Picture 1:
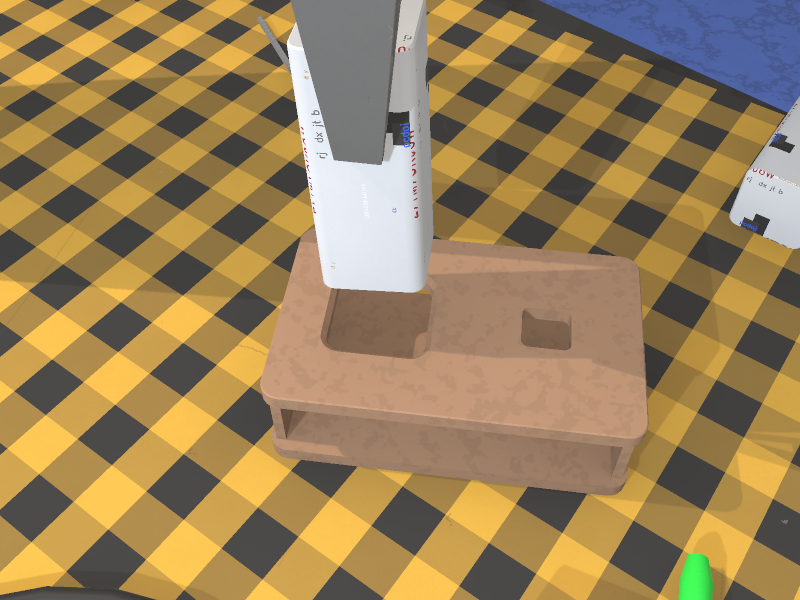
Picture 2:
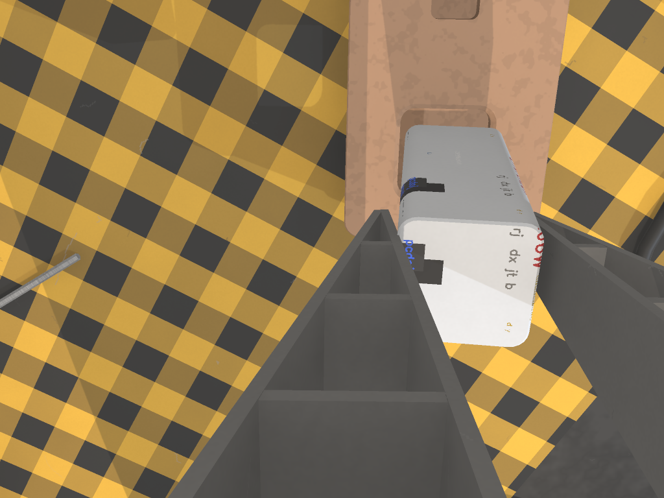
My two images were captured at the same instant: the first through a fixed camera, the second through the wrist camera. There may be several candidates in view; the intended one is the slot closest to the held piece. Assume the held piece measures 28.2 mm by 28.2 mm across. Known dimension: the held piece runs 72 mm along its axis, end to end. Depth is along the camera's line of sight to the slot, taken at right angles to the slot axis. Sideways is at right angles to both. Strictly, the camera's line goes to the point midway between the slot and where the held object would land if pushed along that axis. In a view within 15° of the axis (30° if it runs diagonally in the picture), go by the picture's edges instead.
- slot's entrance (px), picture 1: (380, 311)
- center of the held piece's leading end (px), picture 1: (379, 257)
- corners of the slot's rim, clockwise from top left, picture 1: (340, 270), (434, 279), (423, 356), (323, 345)
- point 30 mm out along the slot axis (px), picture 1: (378, 242)
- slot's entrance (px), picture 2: (443, 154)
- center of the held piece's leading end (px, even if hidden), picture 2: (450, 172)
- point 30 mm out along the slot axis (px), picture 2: (457, 178)
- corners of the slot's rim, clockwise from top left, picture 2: (401, 108), (492, 110), (483, 197), (396, 196)
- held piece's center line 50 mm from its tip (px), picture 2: (459, 241)
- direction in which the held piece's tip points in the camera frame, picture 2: [0.12, -0.42, 0.90]
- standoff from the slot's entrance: 23.2 mm
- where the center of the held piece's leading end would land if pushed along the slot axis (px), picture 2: (440, 154)
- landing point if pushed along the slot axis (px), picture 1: (381, 308)

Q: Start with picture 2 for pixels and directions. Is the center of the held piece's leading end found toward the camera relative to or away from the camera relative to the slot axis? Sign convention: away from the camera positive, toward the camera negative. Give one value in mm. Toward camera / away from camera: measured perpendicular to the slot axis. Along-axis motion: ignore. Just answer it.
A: -0.6

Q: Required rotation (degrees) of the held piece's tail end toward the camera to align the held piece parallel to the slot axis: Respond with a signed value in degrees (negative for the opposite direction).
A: 0

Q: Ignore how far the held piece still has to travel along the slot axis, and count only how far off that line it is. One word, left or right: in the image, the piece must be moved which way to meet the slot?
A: right
